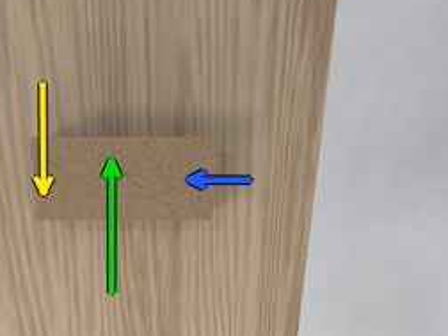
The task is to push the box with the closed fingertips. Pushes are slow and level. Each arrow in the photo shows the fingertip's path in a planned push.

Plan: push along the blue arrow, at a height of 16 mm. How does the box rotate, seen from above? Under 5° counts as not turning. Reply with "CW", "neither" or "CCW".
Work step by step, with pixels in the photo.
The push goes from (249, 179) to (189, 179).
In the photo, it goes mostly left.
The center of mass is at (123, 179).
The push's line passes through the center of mass.
Pushing left, through the center of mass, slides it with almost no turn.
Answer: neither
